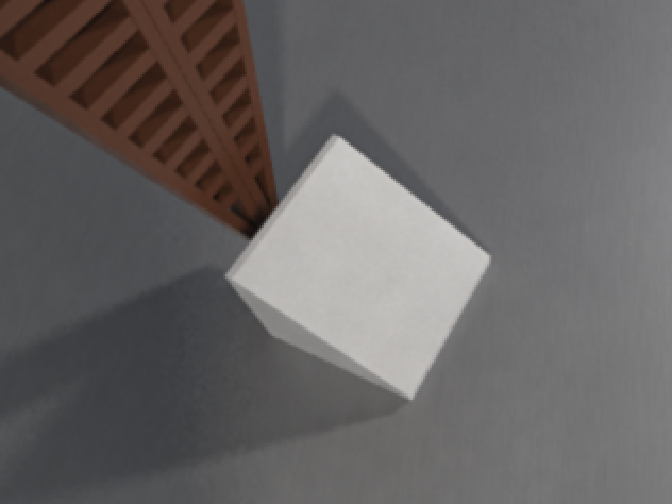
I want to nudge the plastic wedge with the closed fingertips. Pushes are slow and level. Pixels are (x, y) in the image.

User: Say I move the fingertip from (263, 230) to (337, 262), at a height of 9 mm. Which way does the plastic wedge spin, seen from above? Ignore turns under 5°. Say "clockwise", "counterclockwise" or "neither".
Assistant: neither

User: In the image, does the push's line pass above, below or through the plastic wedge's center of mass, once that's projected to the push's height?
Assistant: Through it

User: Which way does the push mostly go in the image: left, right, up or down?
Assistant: right
